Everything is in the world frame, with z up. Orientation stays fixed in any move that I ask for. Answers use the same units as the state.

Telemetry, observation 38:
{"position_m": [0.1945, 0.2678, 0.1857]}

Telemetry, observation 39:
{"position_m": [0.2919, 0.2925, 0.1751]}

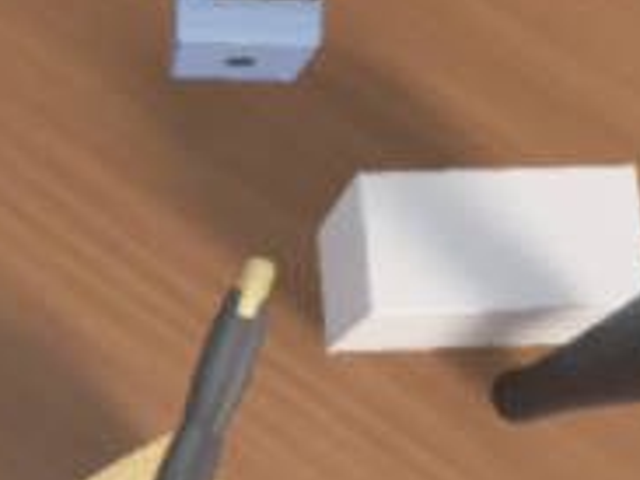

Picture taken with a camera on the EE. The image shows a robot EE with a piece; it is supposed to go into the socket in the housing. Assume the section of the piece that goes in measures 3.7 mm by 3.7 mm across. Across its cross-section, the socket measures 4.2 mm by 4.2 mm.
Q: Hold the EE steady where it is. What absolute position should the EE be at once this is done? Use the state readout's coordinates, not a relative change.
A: [0.2919, 0.2925, 0.1751]

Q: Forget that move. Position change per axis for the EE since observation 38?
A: [0.0974, 0.0247, -0.0106]
